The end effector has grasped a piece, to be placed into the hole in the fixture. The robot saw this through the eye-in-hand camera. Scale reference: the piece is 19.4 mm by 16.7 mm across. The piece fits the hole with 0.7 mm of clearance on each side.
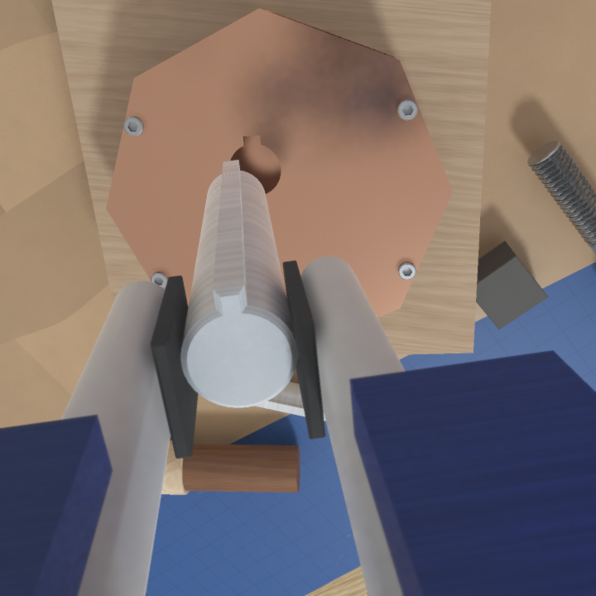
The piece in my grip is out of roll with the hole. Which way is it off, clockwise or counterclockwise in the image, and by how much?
Counterclockwise, by 2°.
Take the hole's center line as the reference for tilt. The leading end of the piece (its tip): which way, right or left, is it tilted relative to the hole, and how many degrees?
Left, 9°
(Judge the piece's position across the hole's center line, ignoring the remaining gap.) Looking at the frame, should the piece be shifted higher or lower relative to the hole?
Lower
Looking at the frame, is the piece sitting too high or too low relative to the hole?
Too high
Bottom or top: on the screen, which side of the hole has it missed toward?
top
